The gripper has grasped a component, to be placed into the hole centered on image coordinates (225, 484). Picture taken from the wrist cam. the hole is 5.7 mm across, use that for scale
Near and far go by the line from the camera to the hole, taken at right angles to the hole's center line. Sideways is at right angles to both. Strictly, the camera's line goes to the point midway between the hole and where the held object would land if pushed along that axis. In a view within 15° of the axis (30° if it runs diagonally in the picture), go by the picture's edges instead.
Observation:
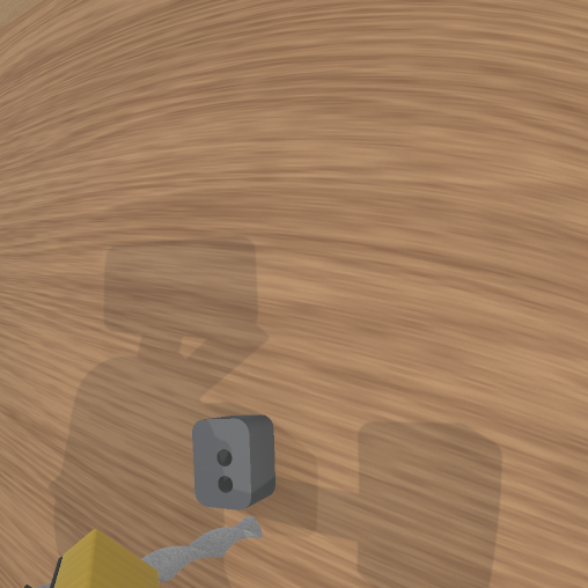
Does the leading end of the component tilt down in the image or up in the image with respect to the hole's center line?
down
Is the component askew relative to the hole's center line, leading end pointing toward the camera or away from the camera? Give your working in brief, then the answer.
Leading end at [255, 526]
20 mm back along its center line: [190, 554]
If it were straight, that would be at [200, 559]
The difference has a component of 7.8 px away from the camera
At about 4.51 px/mm, that's 7.8 / 4.51 = 1.7 mm
Its back end leans asin(1.7 / 20) = 5° that way, so its leading end points toward the camera
Answer: toward
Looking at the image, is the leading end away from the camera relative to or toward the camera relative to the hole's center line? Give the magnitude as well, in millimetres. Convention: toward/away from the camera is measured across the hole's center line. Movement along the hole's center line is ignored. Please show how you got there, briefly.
Leading end at [255, 526], hole at [225, 484]
Gap along the axis ≈ 41.8 mm
Pushed straight in, it lands at [318, 484]
Its miss has a component of 84.5 px toward the camera
Scale that way ≈ 2.89 px/mm
Offset = 84.5 / 2.89 = 29.2 mm
Answer: 29.2 mm toward
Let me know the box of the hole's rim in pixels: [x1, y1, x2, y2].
[217, 475, 232, 492]
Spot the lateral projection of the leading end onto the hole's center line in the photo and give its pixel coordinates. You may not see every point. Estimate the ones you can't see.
[139, 515]
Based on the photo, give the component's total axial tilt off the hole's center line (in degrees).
6
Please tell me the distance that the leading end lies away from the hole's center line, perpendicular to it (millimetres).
32.0
